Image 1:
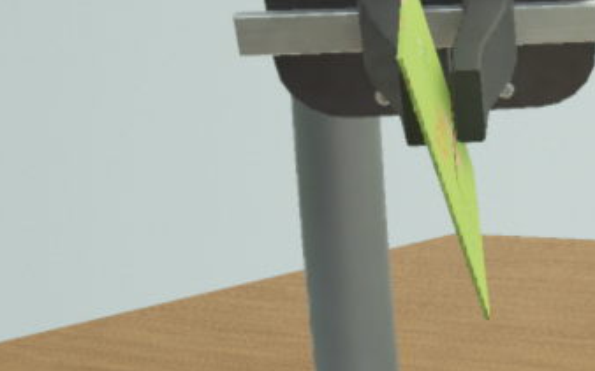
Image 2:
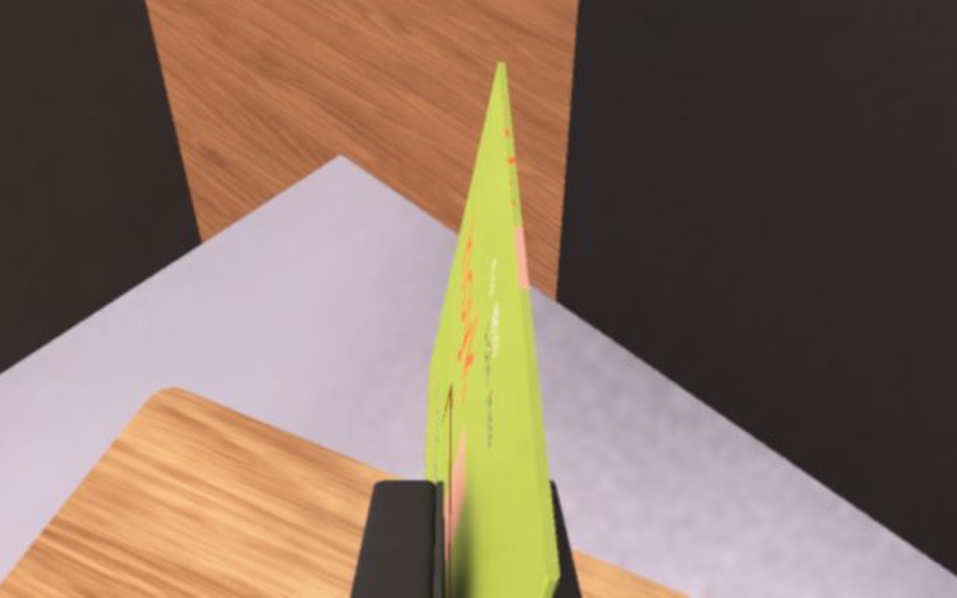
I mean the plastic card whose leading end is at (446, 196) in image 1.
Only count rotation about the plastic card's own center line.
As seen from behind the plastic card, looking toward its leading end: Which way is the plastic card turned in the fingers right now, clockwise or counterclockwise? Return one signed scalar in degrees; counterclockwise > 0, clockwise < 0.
-11
